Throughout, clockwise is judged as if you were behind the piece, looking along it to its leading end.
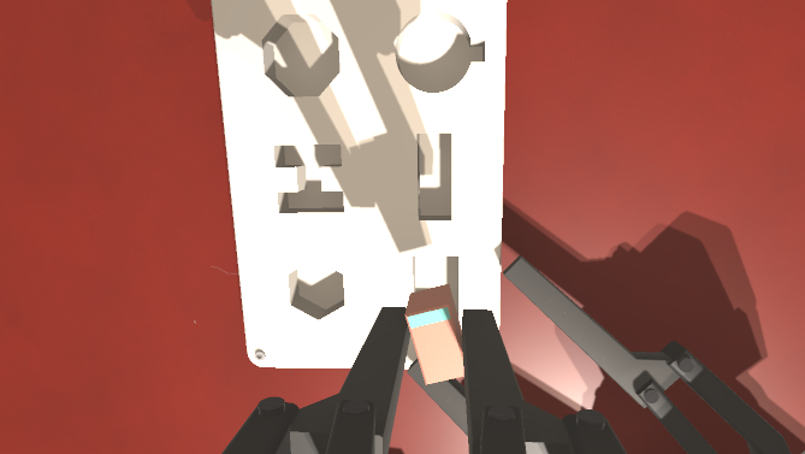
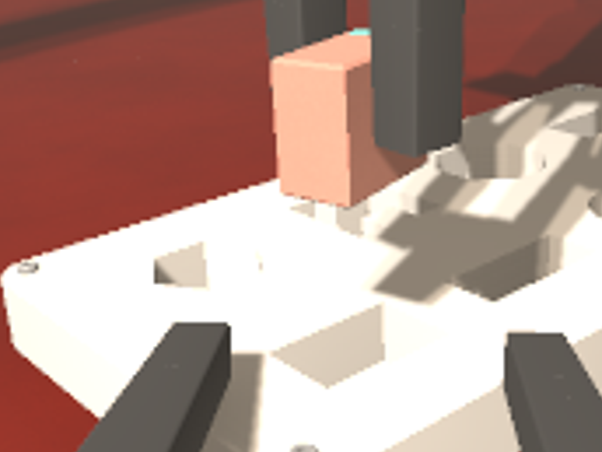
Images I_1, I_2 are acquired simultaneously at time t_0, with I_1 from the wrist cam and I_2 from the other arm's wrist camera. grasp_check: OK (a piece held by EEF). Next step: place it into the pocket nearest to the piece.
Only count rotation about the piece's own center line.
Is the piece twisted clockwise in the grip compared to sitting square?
no

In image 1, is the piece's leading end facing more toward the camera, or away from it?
away
